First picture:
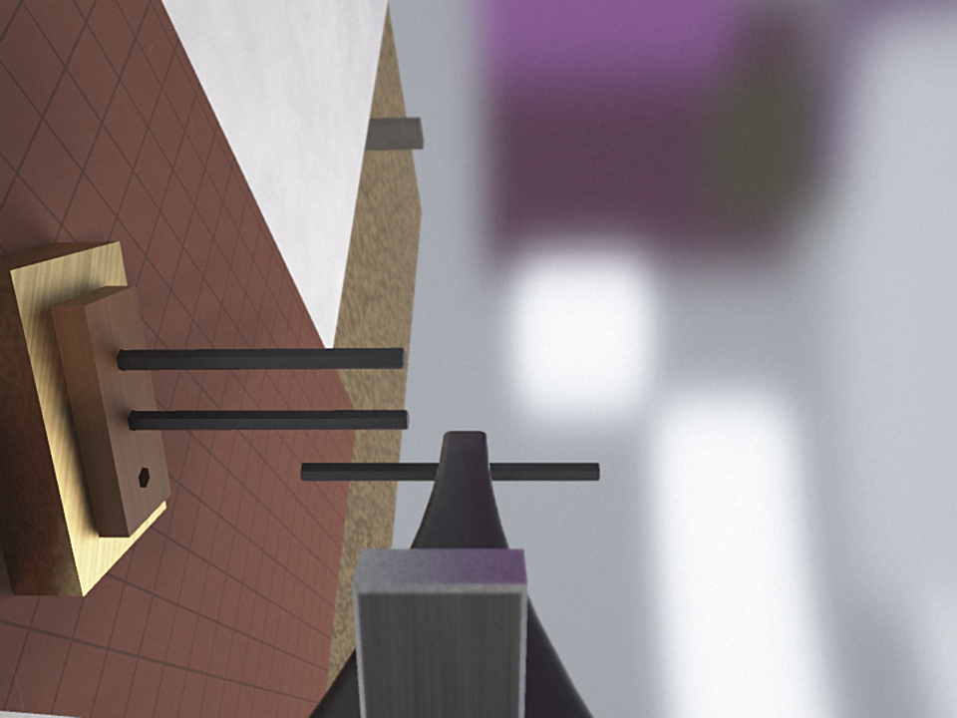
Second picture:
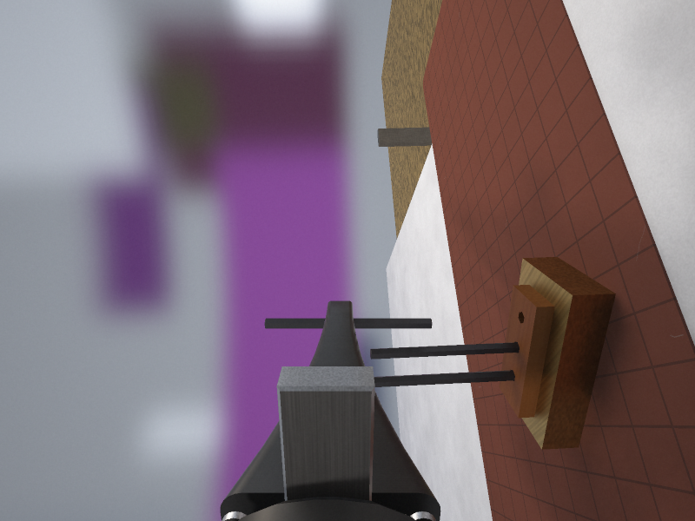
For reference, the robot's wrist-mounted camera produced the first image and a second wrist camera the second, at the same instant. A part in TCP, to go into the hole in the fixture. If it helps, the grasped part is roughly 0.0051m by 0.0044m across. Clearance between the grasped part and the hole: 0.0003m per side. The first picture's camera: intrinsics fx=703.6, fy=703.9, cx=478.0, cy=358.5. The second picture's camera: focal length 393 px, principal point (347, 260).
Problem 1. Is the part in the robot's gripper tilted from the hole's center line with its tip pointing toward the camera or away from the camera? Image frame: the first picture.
toward
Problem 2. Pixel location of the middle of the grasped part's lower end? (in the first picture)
(302, 471)
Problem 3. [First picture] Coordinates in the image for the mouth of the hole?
(144, 477)
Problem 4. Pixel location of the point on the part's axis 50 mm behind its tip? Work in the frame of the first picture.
(506, 471)
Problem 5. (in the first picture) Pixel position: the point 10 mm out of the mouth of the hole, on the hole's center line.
(183, 477)
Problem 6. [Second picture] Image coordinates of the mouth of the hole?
(521, 317)
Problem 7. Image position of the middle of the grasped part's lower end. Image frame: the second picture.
(431, 323)
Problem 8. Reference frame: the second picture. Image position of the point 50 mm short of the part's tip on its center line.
(317, 323)
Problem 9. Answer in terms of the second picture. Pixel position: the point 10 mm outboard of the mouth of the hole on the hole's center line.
(498, 318)
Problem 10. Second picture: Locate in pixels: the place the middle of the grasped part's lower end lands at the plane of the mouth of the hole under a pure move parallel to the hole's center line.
(520, 319)
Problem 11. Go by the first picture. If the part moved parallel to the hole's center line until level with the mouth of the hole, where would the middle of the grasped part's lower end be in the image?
(144, 471)
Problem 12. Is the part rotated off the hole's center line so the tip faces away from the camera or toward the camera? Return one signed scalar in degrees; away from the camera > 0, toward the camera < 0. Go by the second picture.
-2
